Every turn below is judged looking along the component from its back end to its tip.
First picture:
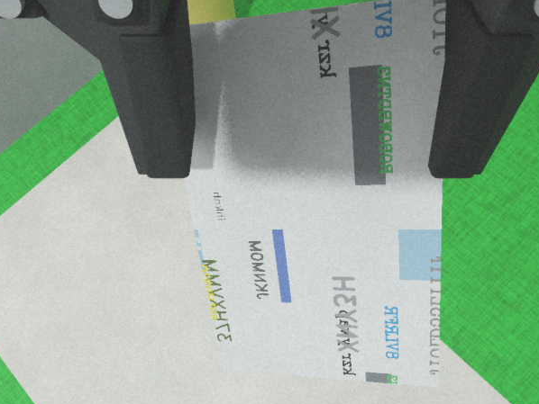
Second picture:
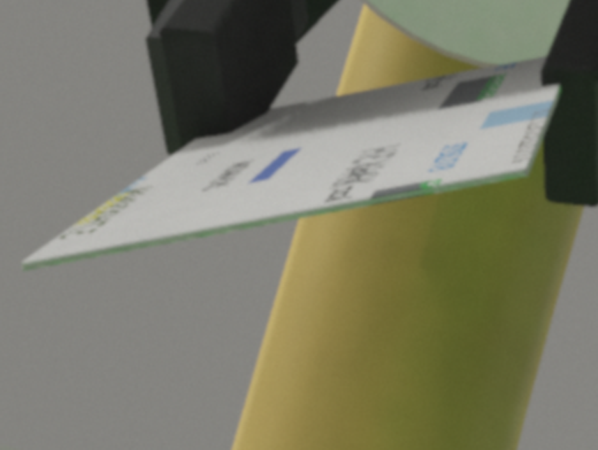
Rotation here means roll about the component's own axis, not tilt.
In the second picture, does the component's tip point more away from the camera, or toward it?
Toward
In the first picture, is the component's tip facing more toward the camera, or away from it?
Away
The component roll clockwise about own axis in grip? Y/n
Yes
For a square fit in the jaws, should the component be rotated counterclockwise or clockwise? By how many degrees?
Counterclockwise, 15°
